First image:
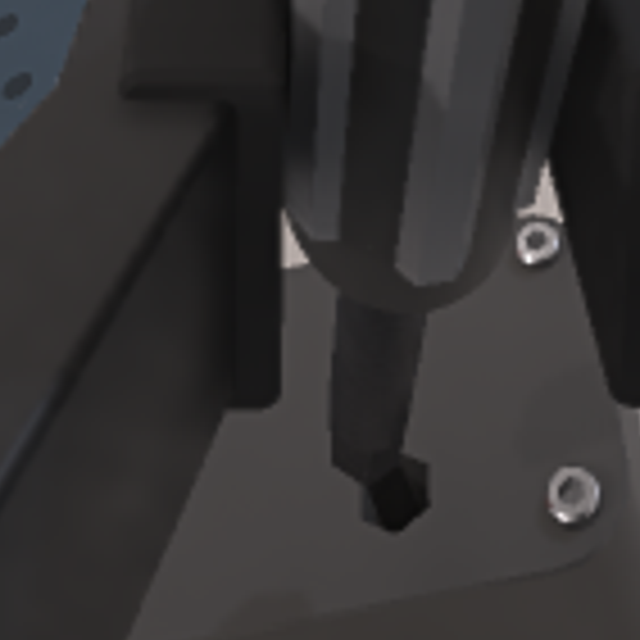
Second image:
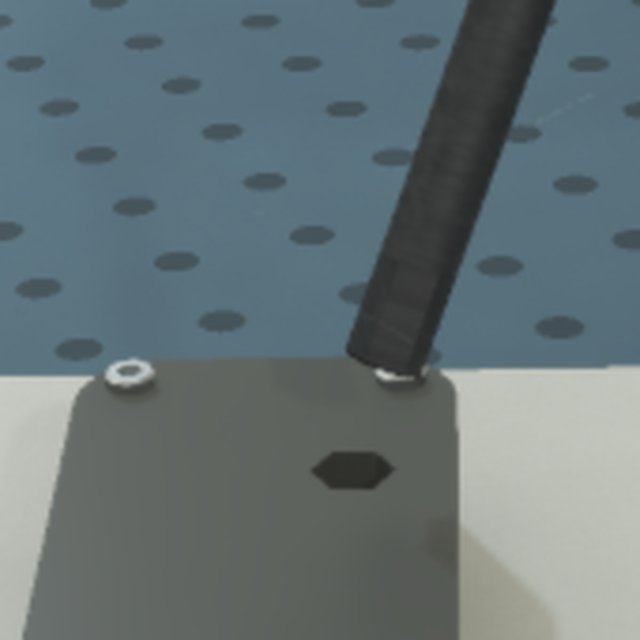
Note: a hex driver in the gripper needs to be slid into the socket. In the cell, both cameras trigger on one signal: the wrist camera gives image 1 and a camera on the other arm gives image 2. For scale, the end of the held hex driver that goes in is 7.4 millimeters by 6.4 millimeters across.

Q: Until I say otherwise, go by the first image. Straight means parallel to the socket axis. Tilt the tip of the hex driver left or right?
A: Right

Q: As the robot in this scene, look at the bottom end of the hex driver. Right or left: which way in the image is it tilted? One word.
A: left

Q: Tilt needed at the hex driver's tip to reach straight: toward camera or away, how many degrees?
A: Toward, 27°

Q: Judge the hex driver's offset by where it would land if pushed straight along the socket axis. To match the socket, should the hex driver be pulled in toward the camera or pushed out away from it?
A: Pushed out

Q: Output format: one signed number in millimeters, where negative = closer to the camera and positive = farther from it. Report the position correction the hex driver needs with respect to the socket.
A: 3

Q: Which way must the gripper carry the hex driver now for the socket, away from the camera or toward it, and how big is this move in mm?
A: Away from the camera, 3 mm.
